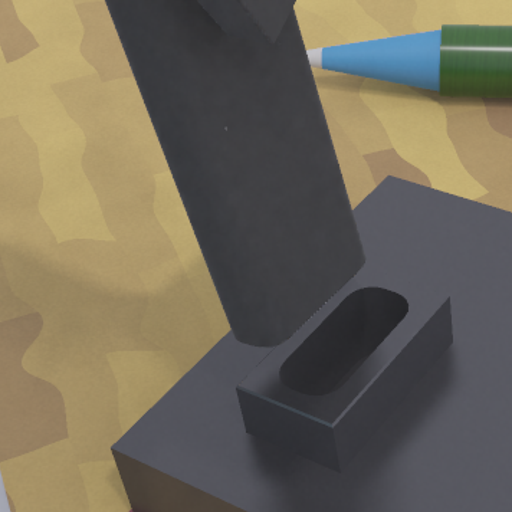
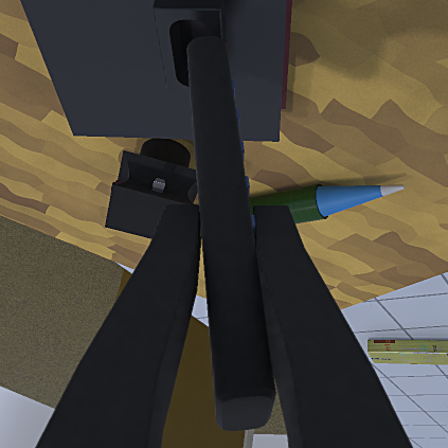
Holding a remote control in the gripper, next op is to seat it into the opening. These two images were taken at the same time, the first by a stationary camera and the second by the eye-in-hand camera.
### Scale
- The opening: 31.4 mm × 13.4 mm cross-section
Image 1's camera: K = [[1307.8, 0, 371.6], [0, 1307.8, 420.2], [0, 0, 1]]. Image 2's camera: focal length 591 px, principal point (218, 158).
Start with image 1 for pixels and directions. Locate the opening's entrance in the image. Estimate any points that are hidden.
(345, 339)
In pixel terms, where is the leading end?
(302, 299)
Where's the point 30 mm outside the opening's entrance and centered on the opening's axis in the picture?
(325, 209)
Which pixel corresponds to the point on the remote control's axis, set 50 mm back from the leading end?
(218, 49)
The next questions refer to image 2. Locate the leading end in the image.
(207, 69)
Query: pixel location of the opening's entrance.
(191, 55)
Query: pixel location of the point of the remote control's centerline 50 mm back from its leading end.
(221, 195)
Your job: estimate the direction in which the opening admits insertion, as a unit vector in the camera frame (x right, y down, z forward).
[0.08, -0.80, 0.59]
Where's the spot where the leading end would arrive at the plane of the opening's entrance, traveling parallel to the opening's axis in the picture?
(209, 49)
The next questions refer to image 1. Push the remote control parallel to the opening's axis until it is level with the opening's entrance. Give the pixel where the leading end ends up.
(309, 337)
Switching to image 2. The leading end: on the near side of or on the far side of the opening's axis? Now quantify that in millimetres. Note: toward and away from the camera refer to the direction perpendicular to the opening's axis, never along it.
Near side, 4 mm
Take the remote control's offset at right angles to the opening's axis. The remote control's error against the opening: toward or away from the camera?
Toward
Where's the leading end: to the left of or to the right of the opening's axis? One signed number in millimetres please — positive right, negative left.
+6
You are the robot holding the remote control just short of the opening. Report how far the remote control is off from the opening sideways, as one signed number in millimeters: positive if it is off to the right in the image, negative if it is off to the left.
+6 mm
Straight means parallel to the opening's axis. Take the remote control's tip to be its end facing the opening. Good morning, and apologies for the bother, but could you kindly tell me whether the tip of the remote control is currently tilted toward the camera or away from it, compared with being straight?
Away
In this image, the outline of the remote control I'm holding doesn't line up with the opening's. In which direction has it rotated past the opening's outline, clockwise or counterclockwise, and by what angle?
Clockwise, 2°.
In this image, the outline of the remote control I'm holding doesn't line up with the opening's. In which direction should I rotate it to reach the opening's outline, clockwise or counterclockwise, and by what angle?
Counterclockwise, 2°.
